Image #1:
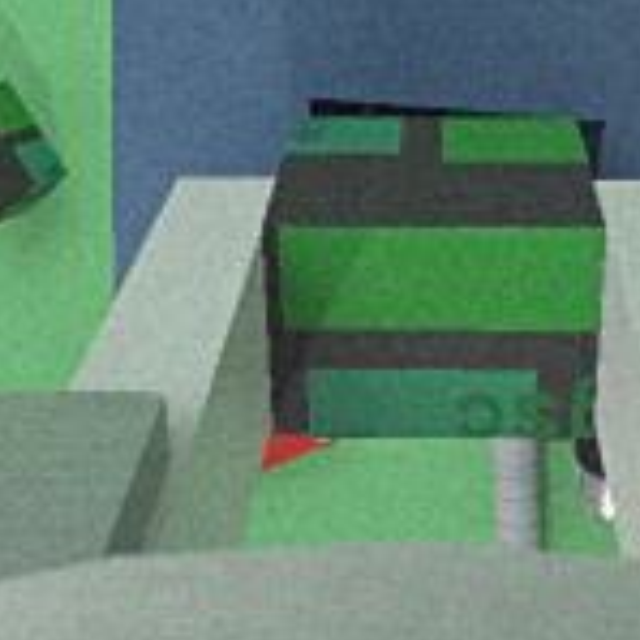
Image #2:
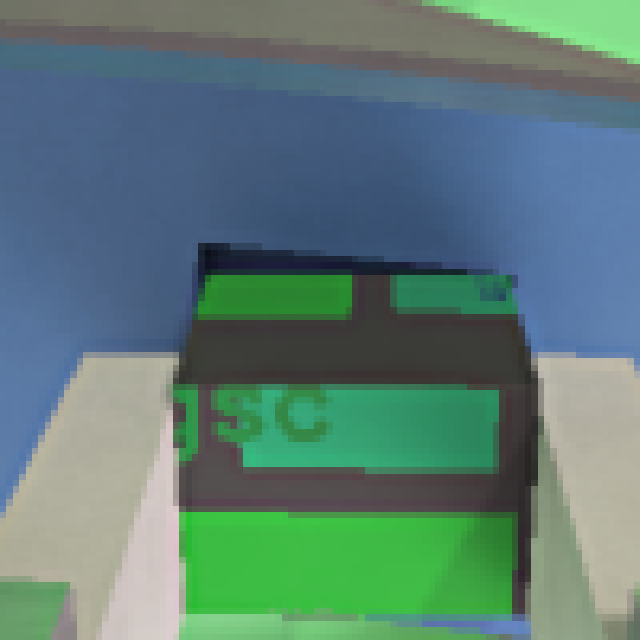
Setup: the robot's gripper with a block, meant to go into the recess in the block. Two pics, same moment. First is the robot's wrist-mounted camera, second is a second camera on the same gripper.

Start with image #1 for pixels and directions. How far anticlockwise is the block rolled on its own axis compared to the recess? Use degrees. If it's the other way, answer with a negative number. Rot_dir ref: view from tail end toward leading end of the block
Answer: 5
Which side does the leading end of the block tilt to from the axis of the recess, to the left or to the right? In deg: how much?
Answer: Right, 3 degrees
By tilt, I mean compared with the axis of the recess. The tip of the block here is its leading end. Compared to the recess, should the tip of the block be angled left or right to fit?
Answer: Left.
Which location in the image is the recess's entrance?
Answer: (447,211)
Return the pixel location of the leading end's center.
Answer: (435,211)
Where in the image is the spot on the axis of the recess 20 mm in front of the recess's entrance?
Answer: (456,279)
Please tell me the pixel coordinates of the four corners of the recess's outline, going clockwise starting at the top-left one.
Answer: (309,97), (605,121), (574,316), (297,296)
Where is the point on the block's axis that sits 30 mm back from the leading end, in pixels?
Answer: (433,319)
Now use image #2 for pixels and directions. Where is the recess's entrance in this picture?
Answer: (345,367)
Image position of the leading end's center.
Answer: (358,375)
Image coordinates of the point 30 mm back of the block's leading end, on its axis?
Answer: (356,488)
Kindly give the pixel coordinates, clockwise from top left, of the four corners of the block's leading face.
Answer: (209,274), (507,275), (499,471), (216,469)
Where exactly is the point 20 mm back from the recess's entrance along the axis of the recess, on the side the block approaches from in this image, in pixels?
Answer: (333,435)
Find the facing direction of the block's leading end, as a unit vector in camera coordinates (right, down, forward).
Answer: [0.03, -0.41, 0.91]
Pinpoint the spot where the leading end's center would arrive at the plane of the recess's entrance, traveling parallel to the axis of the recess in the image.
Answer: (358,371)
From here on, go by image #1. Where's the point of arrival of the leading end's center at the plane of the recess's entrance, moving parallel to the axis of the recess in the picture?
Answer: (434,208)
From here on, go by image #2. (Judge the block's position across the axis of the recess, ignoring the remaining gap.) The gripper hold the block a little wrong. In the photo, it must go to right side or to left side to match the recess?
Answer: Left side
